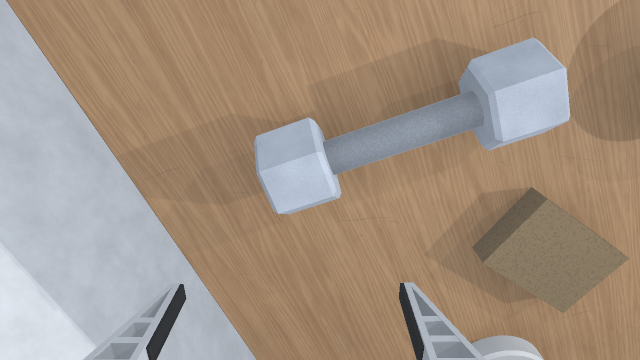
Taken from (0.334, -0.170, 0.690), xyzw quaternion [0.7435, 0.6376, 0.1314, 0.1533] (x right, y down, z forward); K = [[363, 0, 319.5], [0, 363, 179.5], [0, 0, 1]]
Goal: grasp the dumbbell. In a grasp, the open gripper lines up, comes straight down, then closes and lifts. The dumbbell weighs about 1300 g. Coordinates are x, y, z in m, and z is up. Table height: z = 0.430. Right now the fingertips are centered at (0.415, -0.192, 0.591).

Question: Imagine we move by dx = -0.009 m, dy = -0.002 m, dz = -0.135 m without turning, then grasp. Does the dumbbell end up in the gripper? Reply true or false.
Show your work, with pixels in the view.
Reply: Open fingertips: (245, 144) and (354, 144)
Their height above the table: 0.026 m
Way in: a finger hits the dumbbell at (358, 154).
Answer: false

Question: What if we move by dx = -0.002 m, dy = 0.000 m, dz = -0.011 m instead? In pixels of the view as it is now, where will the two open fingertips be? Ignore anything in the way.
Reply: (193, 265) and (392, 264)

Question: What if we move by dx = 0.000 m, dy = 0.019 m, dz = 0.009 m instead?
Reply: (232, 303) and (464, 302)

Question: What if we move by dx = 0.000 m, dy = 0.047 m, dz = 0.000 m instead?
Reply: (322, 273) and (542, 272)

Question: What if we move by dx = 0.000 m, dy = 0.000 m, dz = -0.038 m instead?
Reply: (214, 232) and (382, 232)
